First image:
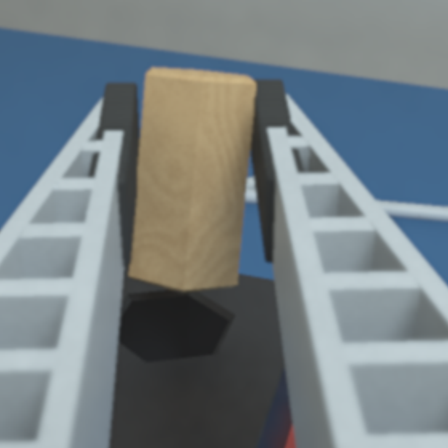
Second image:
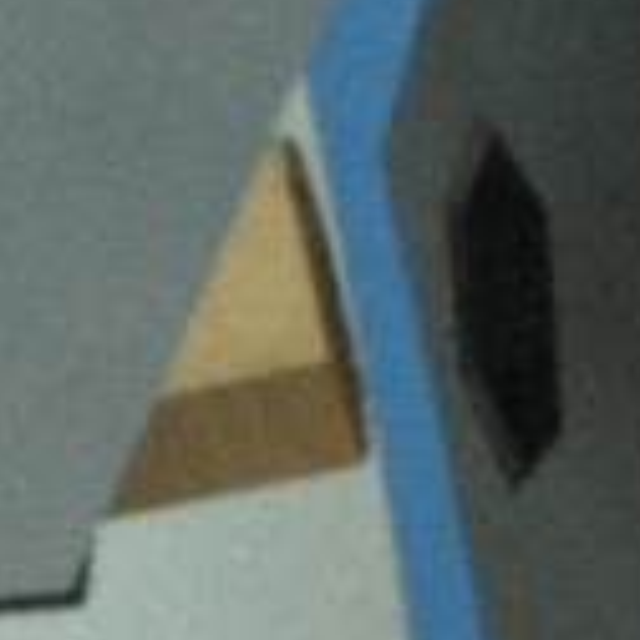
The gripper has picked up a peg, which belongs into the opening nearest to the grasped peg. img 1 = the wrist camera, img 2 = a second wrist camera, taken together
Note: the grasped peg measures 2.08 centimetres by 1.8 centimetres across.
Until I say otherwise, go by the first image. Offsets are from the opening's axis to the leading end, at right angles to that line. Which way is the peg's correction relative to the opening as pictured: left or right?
Left
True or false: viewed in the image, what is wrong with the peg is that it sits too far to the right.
True
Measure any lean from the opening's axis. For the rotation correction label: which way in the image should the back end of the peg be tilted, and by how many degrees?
Left, 4°
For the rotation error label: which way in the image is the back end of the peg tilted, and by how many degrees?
Right, 4°
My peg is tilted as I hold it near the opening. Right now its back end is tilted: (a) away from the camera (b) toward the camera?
a
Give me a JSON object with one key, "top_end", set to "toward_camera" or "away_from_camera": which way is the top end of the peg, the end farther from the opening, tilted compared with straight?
{"top_end": "away_from_camera"}
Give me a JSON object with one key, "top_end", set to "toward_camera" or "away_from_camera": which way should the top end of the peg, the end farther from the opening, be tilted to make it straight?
{"top_end": "toward_camera"}
